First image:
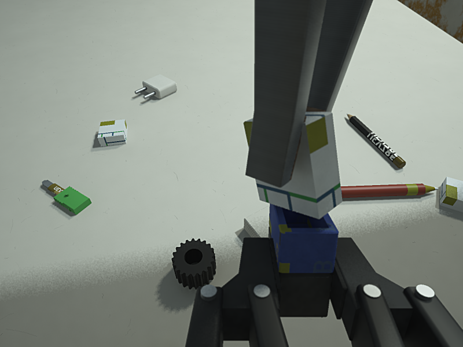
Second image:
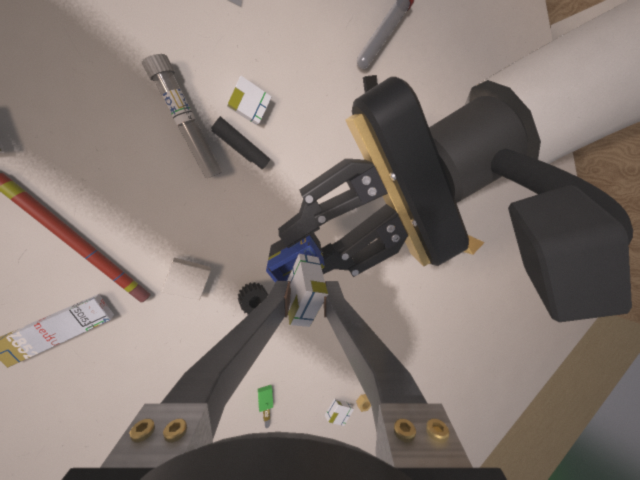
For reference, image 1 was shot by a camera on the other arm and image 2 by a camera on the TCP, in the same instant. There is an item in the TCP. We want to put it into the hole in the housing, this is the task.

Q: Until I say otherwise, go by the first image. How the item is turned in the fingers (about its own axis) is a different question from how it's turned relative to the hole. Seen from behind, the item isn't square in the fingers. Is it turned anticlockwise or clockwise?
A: clockwise
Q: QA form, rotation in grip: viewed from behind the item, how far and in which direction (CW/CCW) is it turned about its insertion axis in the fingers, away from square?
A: 22° CW
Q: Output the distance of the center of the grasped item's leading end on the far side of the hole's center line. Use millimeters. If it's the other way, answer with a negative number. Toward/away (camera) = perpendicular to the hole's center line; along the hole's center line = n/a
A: -3.4
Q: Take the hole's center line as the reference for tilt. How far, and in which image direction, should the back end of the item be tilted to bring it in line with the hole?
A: 12° to the right
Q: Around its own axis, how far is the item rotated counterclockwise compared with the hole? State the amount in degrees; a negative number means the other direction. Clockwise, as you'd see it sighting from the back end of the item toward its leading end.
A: 39
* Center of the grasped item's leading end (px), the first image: (298, 202)
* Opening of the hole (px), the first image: (300, 207)
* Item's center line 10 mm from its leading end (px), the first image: (294, 175)
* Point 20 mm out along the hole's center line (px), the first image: (304, 154)
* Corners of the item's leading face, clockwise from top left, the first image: (261, 200), (282, 188), (340, 203), (319, 219)
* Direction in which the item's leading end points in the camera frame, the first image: [0.21, 0.92, 0.34]
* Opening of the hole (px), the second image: (295, 268)
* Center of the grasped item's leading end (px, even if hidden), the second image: (301, 271)
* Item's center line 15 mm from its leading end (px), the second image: (304, 289)
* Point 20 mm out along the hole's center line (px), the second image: (295, 287)
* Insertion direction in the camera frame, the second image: [-0.08, -0.43, 0.90]
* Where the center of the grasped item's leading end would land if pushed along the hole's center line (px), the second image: (301, 268)
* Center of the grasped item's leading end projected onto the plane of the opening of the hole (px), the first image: (297, 212)
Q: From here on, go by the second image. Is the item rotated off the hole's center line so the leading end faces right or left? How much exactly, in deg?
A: 6° left
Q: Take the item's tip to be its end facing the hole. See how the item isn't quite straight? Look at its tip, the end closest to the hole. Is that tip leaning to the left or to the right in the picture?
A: Left
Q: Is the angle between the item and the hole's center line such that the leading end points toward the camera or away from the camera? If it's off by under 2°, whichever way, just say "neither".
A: Toward
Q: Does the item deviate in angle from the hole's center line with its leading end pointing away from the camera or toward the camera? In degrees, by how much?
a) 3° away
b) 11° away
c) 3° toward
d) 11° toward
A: d
